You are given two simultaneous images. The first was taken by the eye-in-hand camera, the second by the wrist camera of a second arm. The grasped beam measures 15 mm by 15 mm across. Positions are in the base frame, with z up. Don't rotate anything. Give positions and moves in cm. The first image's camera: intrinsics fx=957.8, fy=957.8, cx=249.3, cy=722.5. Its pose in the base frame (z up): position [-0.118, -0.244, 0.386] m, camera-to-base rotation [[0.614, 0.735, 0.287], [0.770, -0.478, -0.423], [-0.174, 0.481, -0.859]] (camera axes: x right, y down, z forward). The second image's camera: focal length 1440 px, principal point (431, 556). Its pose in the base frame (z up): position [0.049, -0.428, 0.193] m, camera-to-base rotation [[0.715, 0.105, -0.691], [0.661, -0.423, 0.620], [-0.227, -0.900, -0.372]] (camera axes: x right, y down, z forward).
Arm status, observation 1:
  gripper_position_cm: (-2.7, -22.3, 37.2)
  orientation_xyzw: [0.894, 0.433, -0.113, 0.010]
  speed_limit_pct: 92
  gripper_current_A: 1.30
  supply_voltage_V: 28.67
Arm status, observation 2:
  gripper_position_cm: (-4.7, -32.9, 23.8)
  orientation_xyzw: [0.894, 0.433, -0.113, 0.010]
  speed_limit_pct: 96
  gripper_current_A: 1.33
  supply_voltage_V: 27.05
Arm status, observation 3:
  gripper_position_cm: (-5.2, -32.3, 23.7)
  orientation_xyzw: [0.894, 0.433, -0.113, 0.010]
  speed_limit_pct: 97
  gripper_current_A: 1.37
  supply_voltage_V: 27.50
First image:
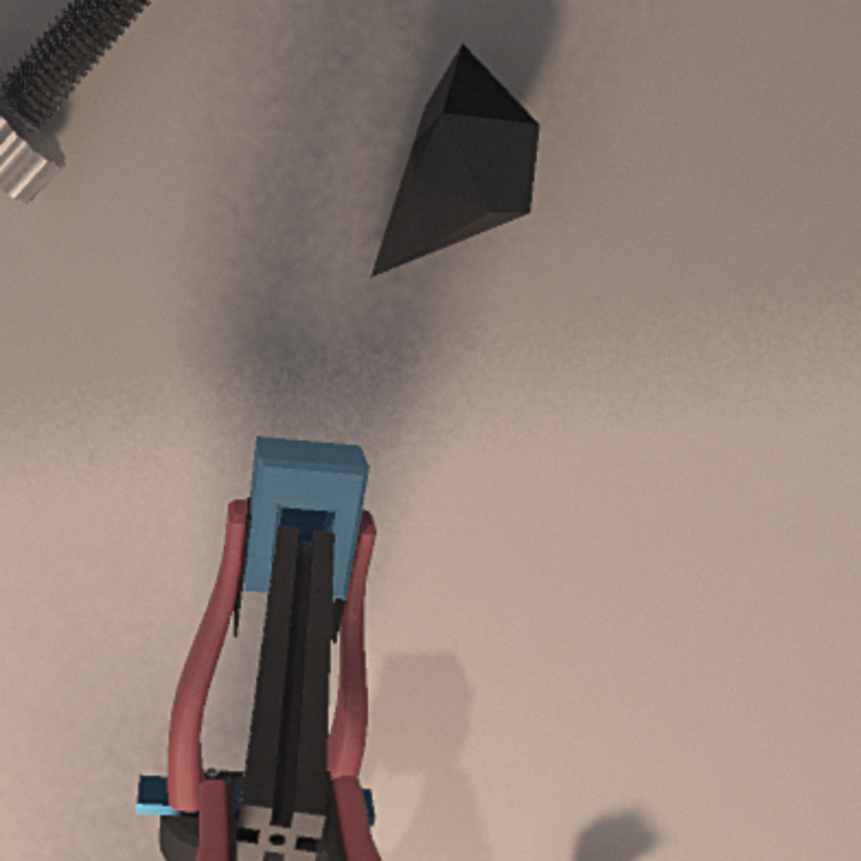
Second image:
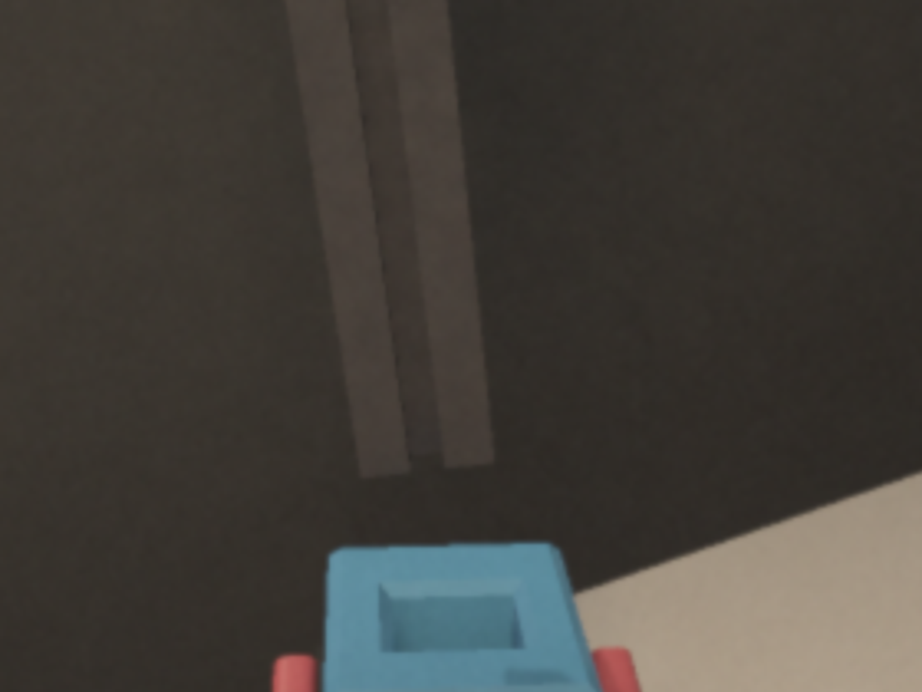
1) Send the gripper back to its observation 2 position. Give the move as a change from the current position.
(0.5, -0.6, 0.1)
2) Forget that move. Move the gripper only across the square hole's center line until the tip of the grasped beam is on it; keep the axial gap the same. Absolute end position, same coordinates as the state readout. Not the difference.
(-4.7, -32.3, 23.6)
